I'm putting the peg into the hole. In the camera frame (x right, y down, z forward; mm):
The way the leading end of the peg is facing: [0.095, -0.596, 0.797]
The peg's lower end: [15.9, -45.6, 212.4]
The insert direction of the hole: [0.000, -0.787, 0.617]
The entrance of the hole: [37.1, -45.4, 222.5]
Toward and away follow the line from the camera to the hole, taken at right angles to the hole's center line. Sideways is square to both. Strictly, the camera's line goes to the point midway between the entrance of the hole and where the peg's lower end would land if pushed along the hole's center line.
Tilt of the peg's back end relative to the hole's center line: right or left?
left
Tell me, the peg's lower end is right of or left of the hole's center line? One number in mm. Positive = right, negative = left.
-19.4
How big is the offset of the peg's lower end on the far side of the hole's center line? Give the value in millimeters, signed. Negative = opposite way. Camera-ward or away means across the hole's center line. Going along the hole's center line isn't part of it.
-11.9
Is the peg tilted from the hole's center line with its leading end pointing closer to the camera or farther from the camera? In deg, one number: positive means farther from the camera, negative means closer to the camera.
16
